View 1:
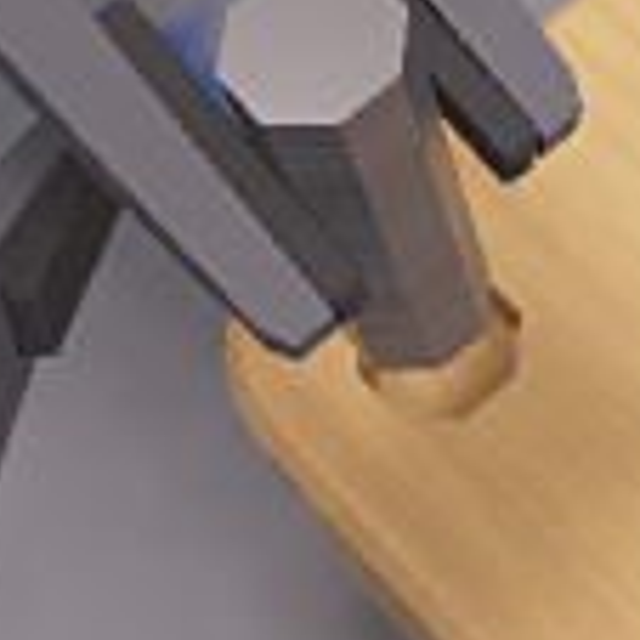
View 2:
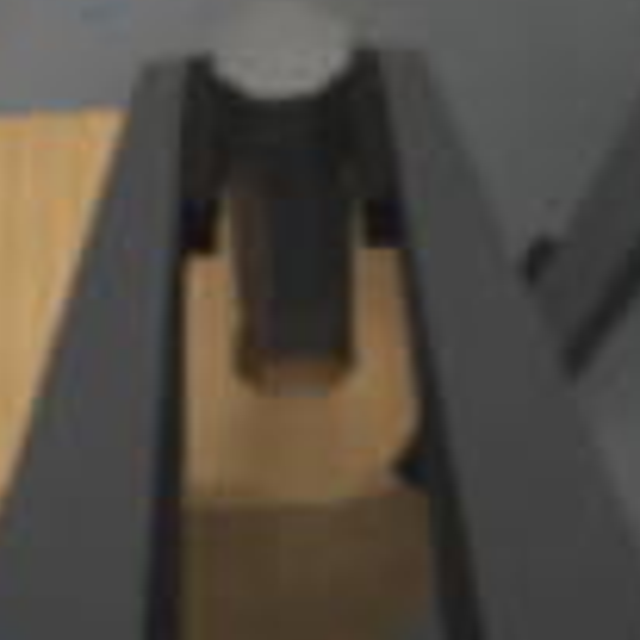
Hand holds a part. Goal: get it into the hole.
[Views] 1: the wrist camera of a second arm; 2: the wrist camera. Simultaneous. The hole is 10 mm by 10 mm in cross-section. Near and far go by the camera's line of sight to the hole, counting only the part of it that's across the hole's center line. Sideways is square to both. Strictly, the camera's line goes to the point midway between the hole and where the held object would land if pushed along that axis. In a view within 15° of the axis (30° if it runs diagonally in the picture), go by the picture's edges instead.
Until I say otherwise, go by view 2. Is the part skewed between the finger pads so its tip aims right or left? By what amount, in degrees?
0 degrees

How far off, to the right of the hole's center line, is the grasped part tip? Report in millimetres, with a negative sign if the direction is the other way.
0
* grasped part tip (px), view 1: x=413, y=301
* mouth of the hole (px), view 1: x=438, y=342
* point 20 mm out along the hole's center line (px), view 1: x=375, y=188
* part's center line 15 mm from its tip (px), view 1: x=365, y=179
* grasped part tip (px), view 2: x=296, y=309
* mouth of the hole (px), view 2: x=294, y=351
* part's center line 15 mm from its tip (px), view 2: x=288, y=183
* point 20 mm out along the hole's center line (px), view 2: x=285, y=189
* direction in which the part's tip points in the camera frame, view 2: [0.02, 0.72, 0.70]
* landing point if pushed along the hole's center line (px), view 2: x=299, y=354
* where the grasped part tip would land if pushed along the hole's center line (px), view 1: x=431, y=343
